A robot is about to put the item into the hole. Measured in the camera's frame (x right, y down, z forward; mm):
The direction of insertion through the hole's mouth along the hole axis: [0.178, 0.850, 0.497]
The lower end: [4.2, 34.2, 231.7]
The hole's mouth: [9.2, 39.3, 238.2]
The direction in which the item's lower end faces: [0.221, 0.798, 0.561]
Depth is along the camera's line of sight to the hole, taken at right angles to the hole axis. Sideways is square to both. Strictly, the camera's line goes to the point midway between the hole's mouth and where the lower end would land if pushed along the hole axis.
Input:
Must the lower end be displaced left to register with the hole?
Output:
no
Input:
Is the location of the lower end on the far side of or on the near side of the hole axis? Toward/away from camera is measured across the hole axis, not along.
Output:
near side
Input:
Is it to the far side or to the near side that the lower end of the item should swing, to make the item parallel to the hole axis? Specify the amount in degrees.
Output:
near side, 4°
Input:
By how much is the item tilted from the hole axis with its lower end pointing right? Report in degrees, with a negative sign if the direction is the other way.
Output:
3
